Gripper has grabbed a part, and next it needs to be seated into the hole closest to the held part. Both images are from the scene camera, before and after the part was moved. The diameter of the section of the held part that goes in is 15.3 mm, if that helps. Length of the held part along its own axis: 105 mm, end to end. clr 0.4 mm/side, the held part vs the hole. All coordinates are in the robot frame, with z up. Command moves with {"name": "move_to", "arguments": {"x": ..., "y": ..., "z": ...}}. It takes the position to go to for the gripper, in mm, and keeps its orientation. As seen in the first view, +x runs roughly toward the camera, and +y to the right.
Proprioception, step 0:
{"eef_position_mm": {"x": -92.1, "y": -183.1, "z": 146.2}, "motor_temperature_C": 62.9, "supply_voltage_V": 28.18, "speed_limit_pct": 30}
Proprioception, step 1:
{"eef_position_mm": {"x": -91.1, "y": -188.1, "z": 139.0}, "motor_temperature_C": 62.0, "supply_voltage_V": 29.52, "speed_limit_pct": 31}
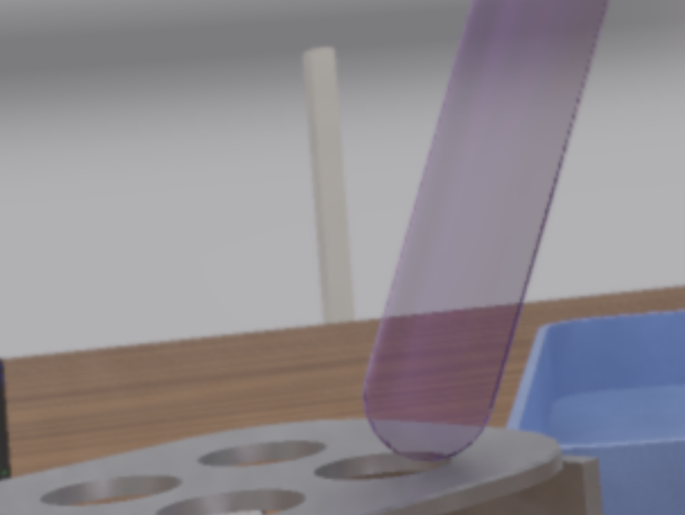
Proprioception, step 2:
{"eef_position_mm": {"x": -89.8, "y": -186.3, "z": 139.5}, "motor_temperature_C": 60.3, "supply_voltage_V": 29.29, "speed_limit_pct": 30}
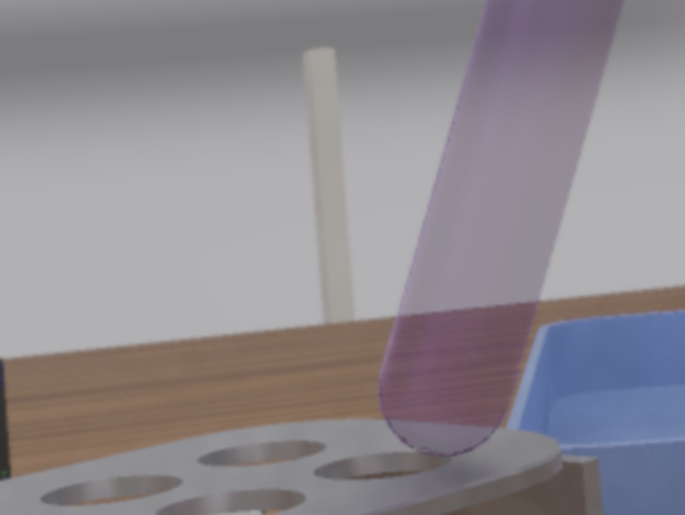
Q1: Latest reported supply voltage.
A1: 29.29 V

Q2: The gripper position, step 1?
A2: {"x": -91.1, "y": -188.1, "z": 139.0}

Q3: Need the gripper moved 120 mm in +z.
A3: {"name": "move_to", "arguments": {"x": -89.8, "y": -186.3, "z": 259.5}}
